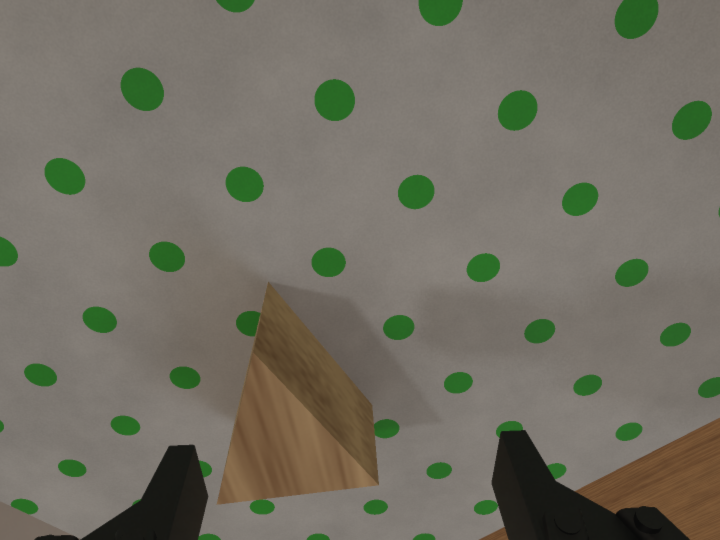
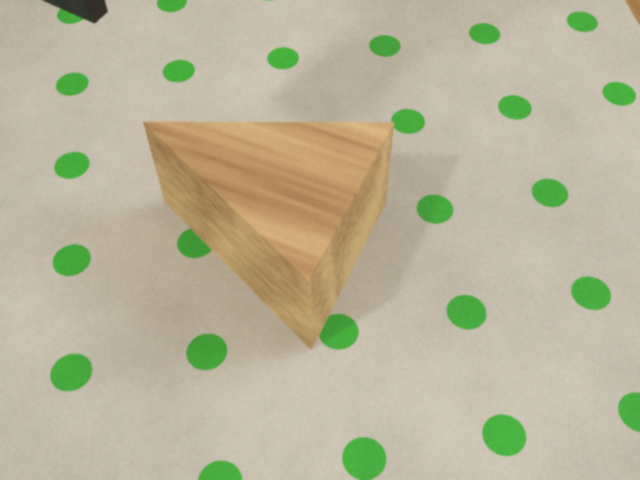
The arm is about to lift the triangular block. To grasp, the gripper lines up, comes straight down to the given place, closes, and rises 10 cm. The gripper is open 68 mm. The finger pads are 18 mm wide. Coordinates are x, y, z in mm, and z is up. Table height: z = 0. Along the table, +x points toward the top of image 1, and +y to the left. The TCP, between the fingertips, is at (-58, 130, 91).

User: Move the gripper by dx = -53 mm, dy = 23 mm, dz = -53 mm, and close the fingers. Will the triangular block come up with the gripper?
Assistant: Yes

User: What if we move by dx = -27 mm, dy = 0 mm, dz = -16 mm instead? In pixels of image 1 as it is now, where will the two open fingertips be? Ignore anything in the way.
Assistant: (229, 487) and (467, 476)
